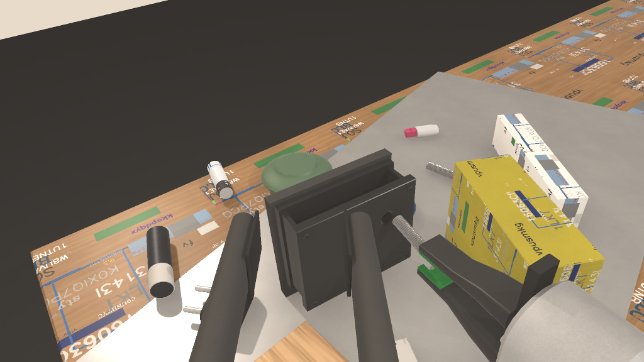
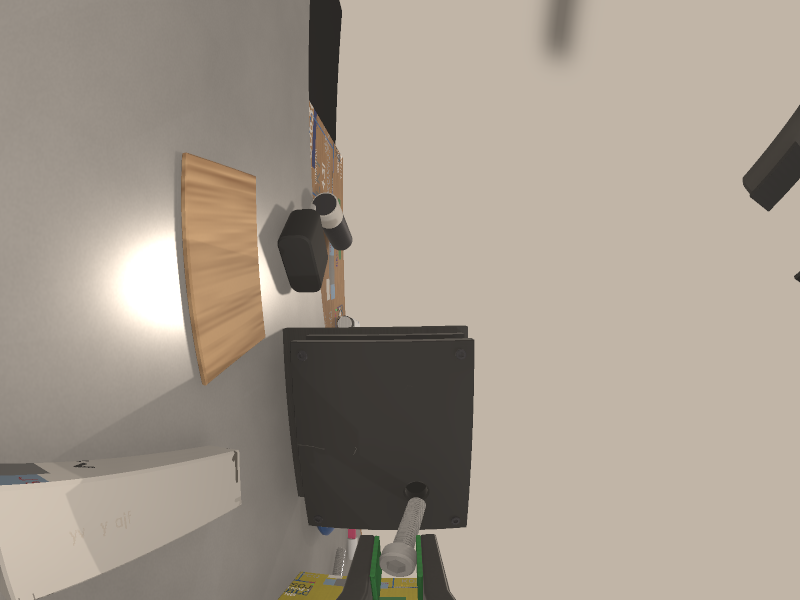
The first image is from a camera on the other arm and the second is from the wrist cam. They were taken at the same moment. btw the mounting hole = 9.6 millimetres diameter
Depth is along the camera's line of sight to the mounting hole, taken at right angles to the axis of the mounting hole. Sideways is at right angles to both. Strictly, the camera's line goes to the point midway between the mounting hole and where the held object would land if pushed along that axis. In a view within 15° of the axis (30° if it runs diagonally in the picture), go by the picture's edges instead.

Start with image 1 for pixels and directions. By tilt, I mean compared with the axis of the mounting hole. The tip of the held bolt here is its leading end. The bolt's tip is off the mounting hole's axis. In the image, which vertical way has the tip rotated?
Up

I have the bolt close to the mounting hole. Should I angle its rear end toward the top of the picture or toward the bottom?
Top

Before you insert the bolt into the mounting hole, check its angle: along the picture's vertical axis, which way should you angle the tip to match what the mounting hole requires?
Down

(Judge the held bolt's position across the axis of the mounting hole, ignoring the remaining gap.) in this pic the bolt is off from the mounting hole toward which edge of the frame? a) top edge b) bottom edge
a

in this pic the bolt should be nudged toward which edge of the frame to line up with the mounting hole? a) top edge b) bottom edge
b

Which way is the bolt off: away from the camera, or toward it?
away

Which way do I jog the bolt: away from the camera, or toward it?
toward

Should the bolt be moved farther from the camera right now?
No

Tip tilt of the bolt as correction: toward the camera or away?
As correction, the tip should be tilted 9.8° away from the camera.

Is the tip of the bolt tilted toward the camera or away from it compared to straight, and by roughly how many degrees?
Toward the camera, 9.8°

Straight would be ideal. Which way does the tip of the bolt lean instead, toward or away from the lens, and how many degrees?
Toward the lens, 9.8°
